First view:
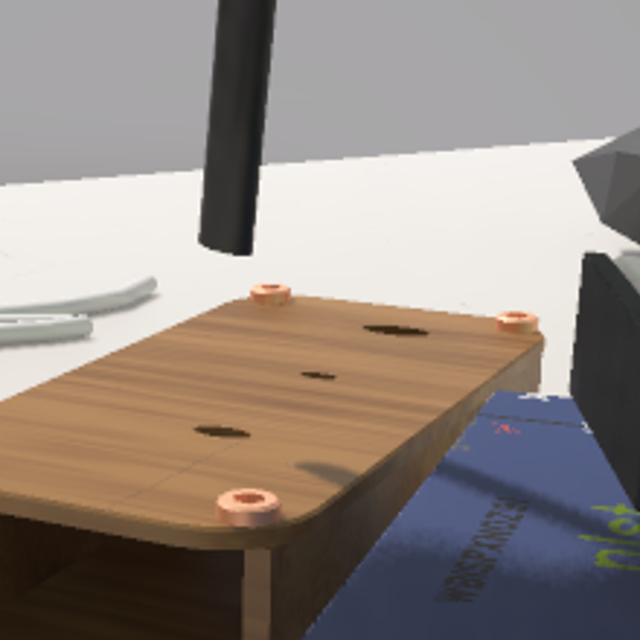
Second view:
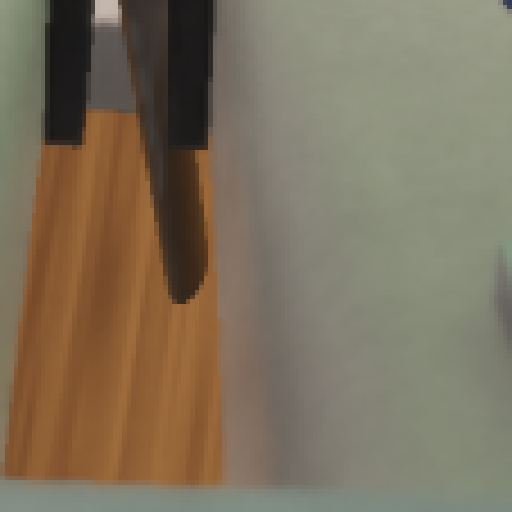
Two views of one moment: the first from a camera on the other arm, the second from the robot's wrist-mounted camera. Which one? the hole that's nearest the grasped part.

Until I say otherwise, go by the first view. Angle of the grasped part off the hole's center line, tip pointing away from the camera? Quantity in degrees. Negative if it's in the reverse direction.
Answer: 9
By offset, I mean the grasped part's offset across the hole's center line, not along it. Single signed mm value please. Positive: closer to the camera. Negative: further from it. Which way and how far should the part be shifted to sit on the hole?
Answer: 1.5
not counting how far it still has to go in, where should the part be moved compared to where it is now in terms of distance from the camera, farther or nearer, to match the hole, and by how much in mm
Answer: nearer, 1.5 mm
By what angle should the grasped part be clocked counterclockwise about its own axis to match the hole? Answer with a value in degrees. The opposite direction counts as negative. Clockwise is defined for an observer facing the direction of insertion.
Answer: 4
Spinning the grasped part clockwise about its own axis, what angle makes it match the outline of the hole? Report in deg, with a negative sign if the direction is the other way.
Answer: -4
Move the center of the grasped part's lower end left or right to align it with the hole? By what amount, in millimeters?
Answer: left, 0.1 mm
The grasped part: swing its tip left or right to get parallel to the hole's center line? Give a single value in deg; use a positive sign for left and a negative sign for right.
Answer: -4
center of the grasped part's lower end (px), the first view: (225, 247)
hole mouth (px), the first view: (222, 432)
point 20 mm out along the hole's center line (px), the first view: (224, 265)
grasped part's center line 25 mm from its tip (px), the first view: (244, 34)
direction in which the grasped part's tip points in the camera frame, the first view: [-0.09, 0.92, 0.38]
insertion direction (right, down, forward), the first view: [-0.01, 0.97, 0.23]
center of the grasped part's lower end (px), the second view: (187, 265)
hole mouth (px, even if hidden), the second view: (242, 322)
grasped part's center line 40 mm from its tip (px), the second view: (156, 54)
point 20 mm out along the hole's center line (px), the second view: (207, 265)
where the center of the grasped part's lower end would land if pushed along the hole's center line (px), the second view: (227, 327)
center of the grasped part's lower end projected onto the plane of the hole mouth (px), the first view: (223, 428)
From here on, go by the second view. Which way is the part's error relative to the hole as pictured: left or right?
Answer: Left
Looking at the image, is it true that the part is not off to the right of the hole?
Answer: Yes
